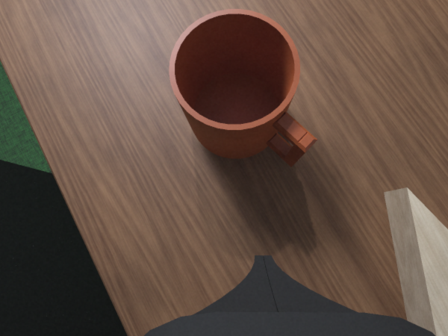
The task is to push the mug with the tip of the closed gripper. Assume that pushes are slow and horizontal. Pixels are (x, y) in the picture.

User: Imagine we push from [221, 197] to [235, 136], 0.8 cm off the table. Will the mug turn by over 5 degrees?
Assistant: No
